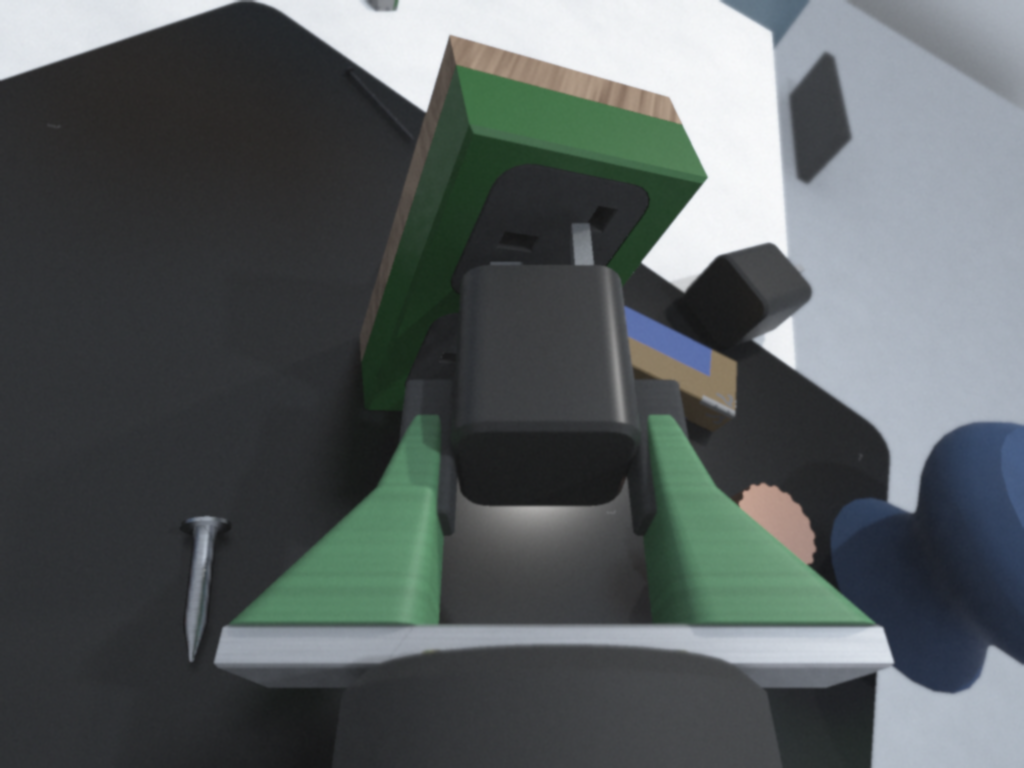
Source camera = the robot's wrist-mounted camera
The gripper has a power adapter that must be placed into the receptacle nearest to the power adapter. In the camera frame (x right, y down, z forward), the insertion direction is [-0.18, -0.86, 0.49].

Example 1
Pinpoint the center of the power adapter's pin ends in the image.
(536, 266)
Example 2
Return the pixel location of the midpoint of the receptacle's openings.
(545, 246)
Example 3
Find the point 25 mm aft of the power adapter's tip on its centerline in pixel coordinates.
(539, 346)
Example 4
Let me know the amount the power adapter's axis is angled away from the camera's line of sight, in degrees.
46
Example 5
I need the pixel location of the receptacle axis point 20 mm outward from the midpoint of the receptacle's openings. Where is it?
(563, 310)
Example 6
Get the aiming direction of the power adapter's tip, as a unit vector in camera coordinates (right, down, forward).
[0.00, -0.83, 0.55]
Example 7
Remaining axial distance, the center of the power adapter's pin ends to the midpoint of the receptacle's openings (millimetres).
3.2 mm
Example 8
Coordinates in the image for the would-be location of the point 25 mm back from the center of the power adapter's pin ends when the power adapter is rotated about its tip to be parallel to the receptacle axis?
(558, 349)
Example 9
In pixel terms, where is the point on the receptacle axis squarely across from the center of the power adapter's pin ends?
(548, 256)
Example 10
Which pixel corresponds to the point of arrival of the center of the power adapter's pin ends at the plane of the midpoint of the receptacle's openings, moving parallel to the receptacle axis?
(534, 256)
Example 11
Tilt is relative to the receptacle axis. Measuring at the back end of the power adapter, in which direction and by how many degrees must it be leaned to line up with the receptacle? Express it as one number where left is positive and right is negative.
-9°
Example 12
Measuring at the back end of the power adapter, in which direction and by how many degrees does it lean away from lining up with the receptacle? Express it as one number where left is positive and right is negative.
+9°
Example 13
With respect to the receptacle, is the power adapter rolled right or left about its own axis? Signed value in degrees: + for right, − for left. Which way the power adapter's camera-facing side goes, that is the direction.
-21
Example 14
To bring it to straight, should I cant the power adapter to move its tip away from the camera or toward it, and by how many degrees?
Tip toward the camera, 6°
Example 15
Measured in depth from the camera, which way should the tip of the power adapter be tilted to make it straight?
Toward the camera
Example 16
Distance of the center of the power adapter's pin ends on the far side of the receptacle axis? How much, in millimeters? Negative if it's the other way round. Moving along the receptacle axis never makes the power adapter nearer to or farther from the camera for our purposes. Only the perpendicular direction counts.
2.4
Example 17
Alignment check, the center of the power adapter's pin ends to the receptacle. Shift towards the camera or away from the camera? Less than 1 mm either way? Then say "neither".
Towards
